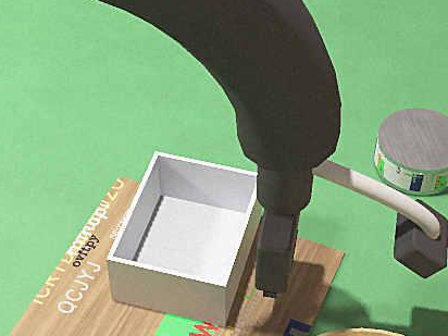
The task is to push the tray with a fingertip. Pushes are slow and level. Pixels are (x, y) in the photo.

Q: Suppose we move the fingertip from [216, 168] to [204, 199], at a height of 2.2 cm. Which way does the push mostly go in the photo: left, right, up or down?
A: down

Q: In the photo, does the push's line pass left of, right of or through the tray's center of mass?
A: Through it

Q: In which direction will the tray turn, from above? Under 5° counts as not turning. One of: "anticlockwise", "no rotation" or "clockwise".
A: no rotation
